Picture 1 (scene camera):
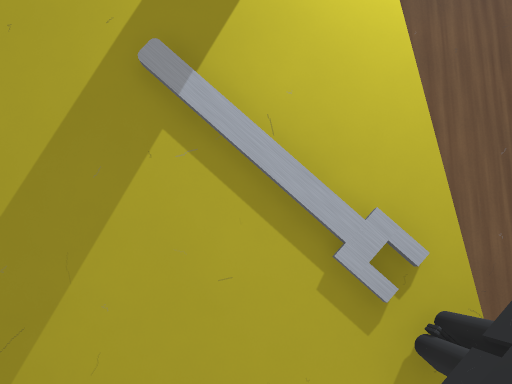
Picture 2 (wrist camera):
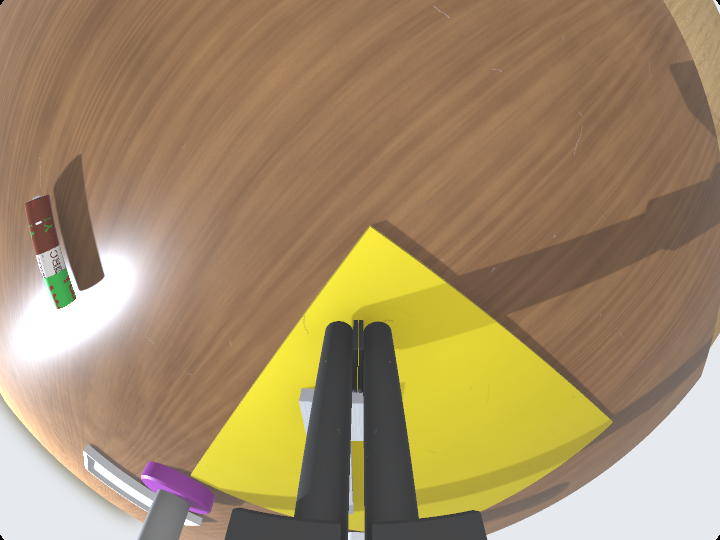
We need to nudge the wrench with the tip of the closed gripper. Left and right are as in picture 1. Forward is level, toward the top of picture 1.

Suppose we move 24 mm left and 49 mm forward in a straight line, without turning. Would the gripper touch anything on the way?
Yes
